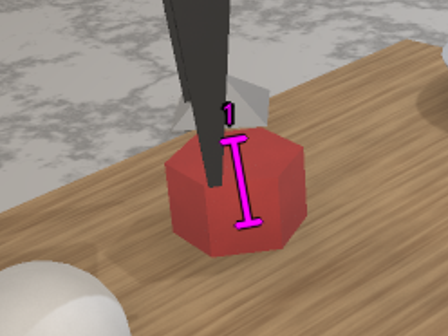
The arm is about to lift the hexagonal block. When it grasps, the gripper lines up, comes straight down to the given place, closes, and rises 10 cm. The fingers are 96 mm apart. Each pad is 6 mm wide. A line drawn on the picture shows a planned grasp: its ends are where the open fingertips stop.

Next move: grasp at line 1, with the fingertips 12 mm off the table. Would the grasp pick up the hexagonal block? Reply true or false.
false
